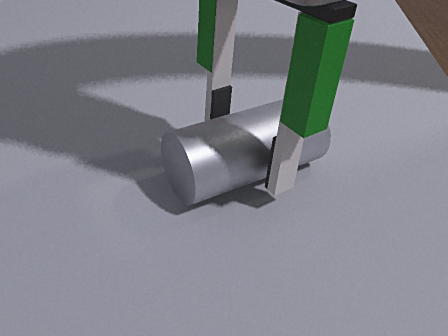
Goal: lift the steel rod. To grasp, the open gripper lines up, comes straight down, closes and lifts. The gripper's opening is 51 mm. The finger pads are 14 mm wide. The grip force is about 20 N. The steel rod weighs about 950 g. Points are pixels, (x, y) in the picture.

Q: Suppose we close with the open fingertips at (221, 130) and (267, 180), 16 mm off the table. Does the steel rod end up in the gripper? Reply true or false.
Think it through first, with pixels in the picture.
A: Way in: clear.
The fingers overlap it by 25 mm from their tips.
Width at the pads: 41 mm
Once gripped, the pads press on it head-on.
Weight: about 950 g
Center of mass: (245, 146), 2 mm horizontally from the middle of where it's gripped
The pads can hold that.
Answer: true
